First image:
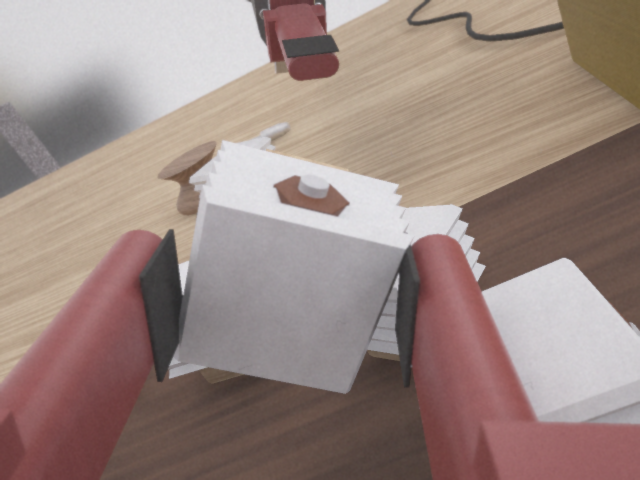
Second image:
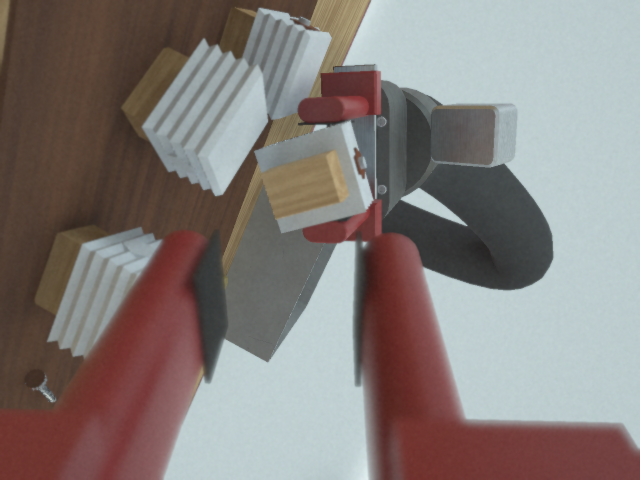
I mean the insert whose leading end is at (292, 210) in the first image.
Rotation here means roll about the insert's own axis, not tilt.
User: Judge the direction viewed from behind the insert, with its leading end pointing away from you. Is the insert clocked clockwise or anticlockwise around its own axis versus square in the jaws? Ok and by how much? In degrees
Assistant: Clockwise, 15°

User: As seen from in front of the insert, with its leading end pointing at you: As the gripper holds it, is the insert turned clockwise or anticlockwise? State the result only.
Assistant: Anticlockwise

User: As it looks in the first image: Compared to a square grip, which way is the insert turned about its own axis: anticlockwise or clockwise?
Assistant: Clockwise

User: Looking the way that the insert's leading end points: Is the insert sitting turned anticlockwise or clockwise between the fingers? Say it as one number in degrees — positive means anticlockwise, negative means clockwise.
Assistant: -15
